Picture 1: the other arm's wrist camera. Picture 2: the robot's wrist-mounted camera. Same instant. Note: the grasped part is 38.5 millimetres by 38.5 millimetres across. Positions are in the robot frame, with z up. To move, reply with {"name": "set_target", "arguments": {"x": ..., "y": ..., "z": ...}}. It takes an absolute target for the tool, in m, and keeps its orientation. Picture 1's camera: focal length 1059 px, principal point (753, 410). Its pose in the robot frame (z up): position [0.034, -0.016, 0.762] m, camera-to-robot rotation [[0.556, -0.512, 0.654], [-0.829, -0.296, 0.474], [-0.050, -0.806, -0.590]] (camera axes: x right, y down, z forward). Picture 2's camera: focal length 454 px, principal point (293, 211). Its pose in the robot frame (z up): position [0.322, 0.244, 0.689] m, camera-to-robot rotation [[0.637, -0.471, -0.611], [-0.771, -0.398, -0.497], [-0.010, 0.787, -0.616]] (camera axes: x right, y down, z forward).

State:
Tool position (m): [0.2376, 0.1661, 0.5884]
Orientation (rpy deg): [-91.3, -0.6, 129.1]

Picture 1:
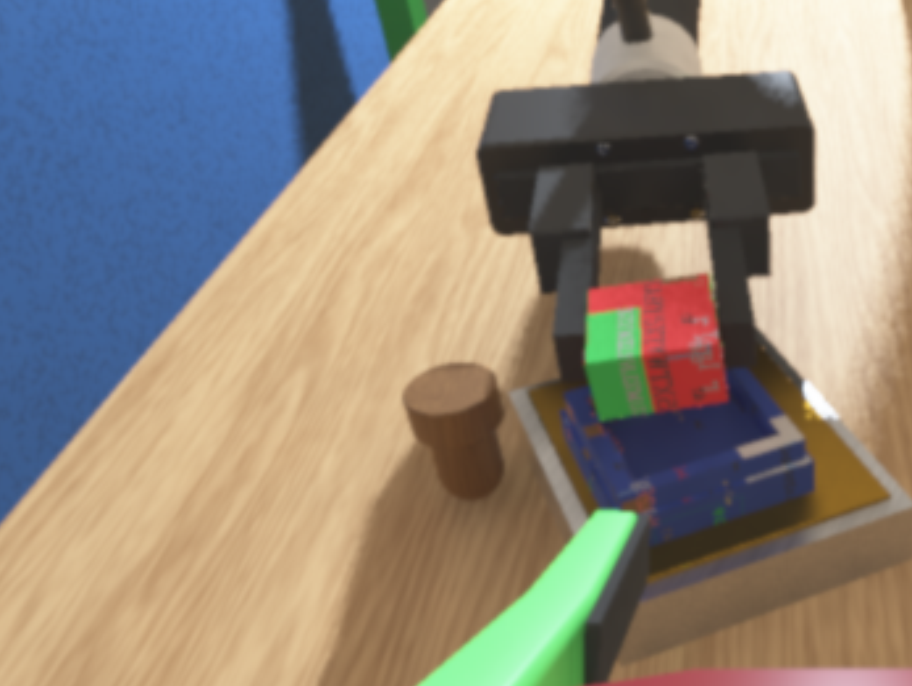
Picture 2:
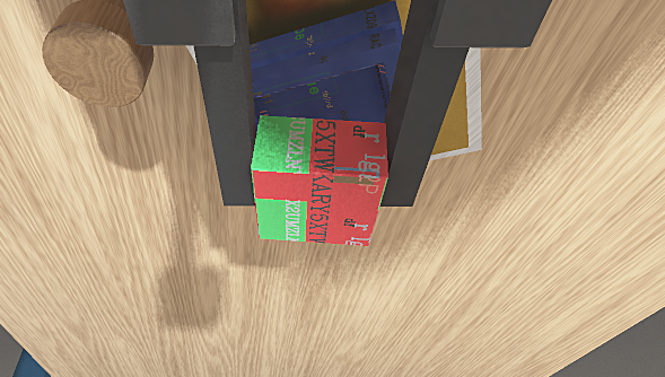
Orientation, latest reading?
[-91.3, -0.6, 129.1]
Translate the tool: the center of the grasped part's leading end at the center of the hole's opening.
{"name": "set_target", "arguments": {"x": 0.2380, "y": 0.1614, "z": 0.5733}}
